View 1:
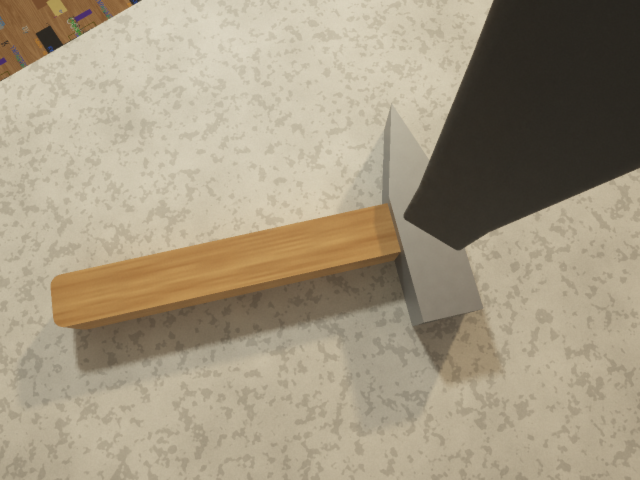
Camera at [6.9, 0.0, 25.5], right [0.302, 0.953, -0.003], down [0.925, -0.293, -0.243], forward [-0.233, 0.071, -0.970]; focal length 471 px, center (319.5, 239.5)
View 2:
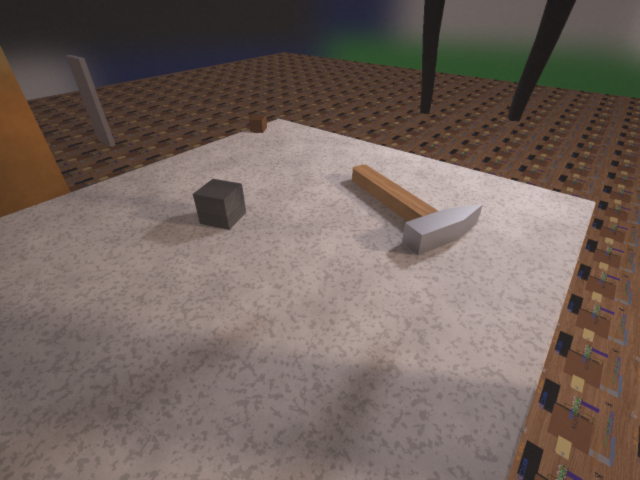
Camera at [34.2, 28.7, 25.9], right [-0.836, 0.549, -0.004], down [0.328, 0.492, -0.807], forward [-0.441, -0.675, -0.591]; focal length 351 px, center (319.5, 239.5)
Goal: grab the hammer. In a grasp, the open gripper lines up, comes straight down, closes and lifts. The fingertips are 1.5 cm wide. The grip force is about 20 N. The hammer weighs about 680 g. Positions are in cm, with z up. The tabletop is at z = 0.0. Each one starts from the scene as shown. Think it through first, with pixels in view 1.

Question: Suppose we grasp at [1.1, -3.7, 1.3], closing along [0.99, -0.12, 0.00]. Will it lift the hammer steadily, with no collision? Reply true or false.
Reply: Open fingertips: [211, 204] and [231, 343]
Their height above the table: 1.3 cm
Way in: clear.
The fingers overlap it by 0.9 cm from their tips.
Width at the pads: 2.6 cm
Once gripped, the pads press on it head-on.
Weight: about 680 g
Center of mass: [403, 235], 9.8 cm horizontally from the middle of where it's gripped
That's more twist than the pads can resist.
Answer: false

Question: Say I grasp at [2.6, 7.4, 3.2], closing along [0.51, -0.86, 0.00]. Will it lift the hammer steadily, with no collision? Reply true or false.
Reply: Open fingertips: [391, 283] and [485, 173]
Their height above the table: 3.2 cm
Way in: clear.
Between the pads: nothing. They close 0.3 cm short of it.
Answer: false
